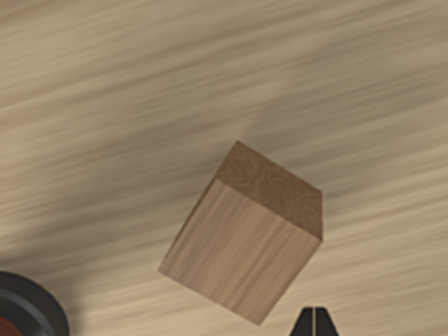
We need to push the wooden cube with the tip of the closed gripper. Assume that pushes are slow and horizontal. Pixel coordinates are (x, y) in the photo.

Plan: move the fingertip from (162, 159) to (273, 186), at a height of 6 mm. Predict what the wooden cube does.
It slides, and turns clockwise by about 50° (seen from above).
